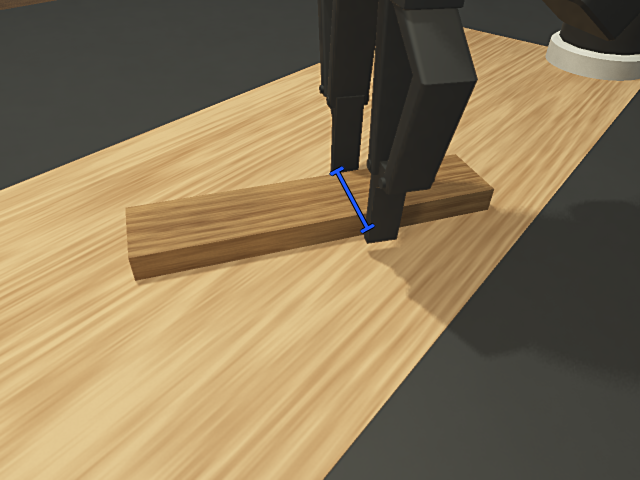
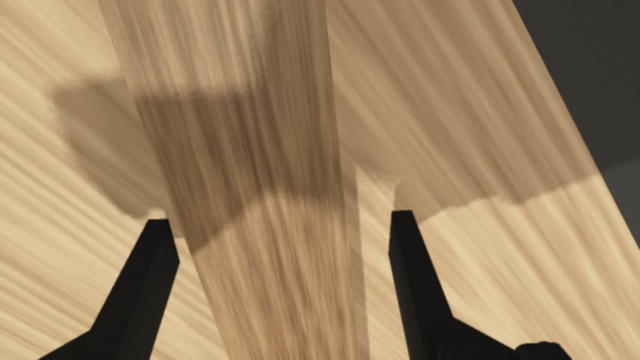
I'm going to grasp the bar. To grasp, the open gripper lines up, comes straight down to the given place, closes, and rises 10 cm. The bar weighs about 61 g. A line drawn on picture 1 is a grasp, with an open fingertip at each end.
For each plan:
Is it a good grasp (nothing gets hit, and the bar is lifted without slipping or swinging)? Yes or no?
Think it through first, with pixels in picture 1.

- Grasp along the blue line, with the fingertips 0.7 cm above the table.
Open fingertips: [336, 171] and [367, 228]
Way in: clear.
The fingers overlap it by 0.7 cm from their tips.
Width at the pads: 4.0 cm
Once gripped, the pads press on it about 5° from head-on.
Weight: about 61 g
Center of mass: [317, 208], 2.1 cm horizontally from the middle of where it's gripped
The pads can hold that.
Answer: Yes
